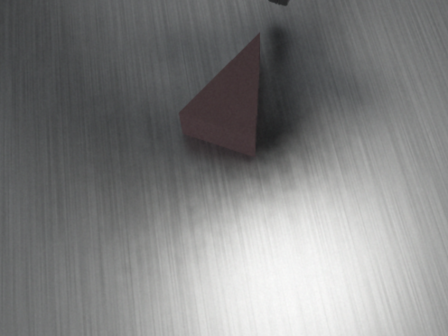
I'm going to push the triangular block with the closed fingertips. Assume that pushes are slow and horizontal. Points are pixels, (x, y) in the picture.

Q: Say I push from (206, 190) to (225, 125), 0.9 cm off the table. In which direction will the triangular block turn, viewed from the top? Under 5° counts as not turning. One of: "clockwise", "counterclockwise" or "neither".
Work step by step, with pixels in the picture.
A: In the picture, it goes mostly up.
The center of mass is at (232, 103).
The push's line passes through the center of mass.
Pushing up, through the center of mass, slides it with almost no turn.
Answer: neither
